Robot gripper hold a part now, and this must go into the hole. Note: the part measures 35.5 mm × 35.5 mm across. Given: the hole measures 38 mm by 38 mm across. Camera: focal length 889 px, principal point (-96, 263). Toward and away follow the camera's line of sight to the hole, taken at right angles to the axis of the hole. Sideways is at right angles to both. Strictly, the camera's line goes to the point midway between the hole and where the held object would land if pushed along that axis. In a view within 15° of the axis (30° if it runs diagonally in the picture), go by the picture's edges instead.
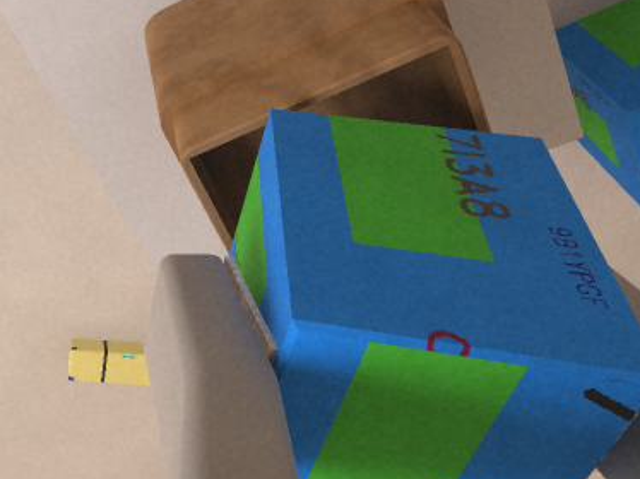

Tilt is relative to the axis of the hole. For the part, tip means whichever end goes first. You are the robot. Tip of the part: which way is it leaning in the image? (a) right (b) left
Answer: a
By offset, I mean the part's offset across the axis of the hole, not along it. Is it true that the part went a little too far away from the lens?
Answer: Yes
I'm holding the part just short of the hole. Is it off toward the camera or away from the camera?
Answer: It's off away from the camera.
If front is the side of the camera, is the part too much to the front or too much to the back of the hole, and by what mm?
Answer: Too much to the back, 1.0 mm.
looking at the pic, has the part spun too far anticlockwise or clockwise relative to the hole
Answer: clockwise
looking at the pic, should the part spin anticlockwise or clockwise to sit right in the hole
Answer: anticlockwise
